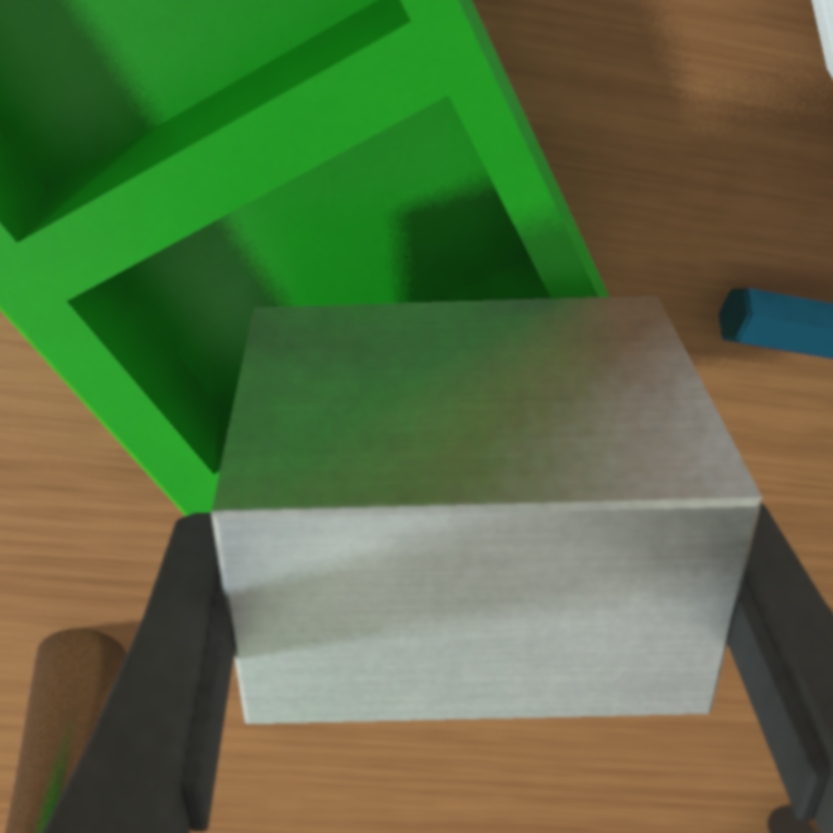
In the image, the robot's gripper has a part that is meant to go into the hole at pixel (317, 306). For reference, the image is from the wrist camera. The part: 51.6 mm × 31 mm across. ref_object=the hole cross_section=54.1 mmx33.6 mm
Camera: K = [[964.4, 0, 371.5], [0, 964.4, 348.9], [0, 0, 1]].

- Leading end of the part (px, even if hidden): (453, 398)
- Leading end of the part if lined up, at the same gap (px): (317, 314)

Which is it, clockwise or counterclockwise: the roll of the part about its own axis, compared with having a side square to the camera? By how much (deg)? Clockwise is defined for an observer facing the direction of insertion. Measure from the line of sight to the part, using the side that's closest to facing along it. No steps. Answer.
Clockwise, 7 degrees

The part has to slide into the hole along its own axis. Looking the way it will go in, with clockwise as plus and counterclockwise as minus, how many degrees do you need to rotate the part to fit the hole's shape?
-26°

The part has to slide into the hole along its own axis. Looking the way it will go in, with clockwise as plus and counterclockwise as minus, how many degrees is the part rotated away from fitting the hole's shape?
+26°
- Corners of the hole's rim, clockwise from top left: (66, 301), (448, 95), (558, 311), (213, 474)

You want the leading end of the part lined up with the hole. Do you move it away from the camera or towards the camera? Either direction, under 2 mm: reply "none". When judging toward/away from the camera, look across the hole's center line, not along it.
Towards
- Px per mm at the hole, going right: 7.7
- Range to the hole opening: 12.5 cm
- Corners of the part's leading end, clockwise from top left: (259, 308), (651, 297), (626, 478), (278, 487)

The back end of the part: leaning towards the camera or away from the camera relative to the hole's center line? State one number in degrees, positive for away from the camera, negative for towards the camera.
-1
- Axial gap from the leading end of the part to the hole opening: 2.0 mm

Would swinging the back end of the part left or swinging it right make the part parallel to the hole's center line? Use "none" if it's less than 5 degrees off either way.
none

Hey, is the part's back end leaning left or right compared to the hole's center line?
Left
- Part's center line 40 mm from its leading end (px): (481, 624)
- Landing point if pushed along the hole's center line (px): (451, 390)
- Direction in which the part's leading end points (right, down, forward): [0.00, -0.53, 0.85]
